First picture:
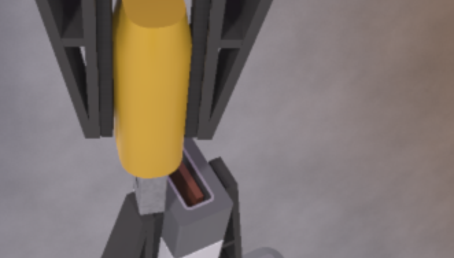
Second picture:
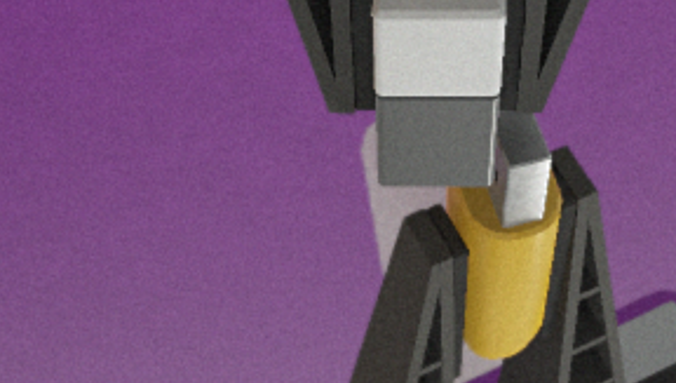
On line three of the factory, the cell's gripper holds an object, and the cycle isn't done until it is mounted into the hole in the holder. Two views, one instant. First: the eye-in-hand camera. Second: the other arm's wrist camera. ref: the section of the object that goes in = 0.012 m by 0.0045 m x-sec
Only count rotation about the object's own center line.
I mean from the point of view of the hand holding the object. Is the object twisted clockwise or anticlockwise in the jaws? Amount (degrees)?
Anticlockwise, 11°
